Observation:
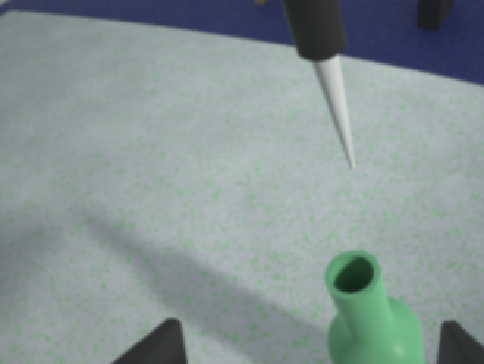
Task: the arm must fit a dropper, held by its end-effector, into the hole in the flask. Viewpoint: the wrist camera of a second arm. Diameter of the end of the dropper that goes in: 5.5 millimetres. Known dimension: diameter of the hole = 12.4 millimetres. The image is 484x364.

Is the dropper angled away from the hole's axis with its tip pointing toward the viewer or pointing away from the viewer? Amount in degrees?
0 deg
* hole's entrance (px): [352, 274]
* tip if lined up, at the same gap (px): [326, 197]
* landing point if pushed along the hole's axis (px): [372, 248]

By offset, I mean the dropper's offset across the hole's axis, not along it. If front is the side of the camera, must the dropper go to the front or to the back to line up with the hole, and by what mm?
To the front, 6 mm.

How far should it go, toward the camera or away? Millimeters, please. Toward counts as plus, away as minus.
+6 mm
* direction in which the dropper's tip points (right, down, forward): [0.21, 0.70, 0.68]
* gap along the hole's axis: 35 mm
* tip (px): [352, 168]

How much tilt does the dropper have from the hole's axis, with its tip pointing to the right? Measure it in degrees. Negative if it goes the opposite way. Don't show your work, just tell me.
0
